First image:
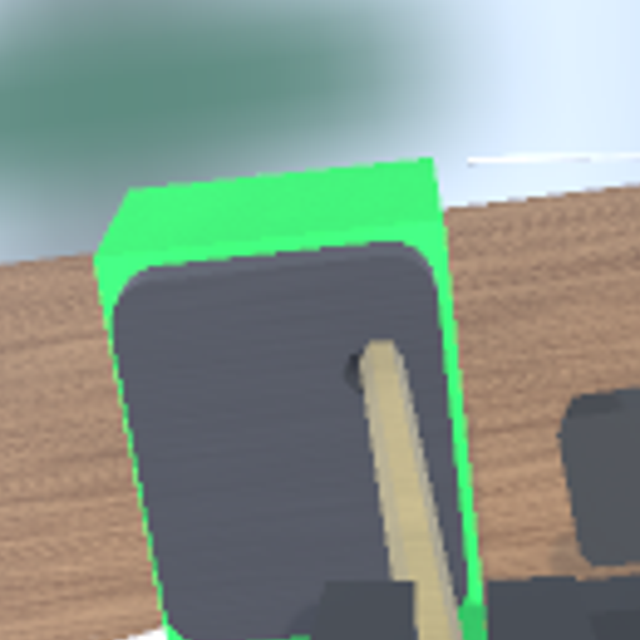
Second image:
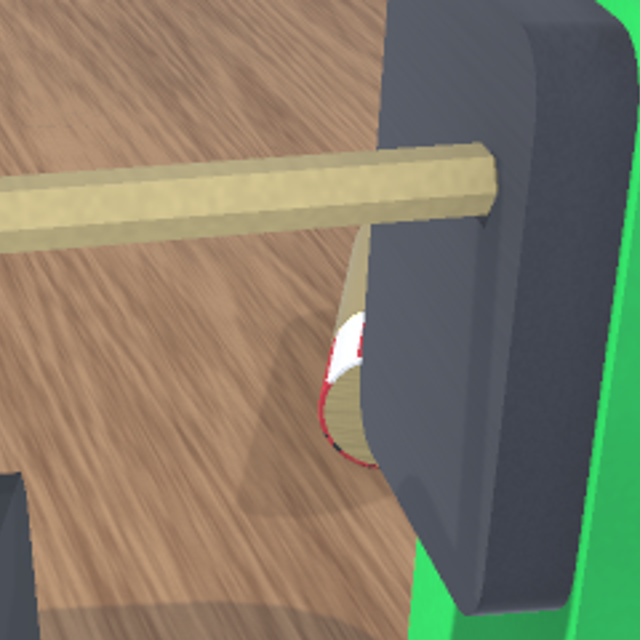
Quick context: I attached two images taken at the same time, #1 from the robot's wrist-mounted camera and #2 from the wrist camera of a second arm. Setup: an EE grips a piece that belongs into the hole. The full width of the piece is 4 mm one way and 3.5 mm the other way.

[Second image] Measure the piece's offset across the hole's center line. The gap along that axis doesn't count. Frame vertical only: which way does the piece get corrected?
Toward the bottom
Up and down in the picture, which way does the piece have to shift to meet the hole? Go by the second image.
Down
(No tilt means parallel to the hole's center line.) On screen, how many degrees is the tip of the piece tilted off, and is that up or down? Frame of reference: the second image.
3°, up
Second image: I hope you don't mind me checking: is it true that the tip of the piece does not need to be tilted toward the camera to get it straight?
No
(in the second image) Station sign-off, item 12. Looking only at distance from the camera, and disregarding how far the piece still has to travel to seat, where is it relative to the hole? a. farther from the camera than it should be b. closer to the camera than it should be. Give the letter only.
b
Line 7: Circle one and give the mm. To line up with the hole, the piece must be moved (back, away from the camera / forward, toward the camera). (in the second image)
Back, away from the camera, 1.9 mm
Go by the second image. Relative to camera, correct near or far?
Far
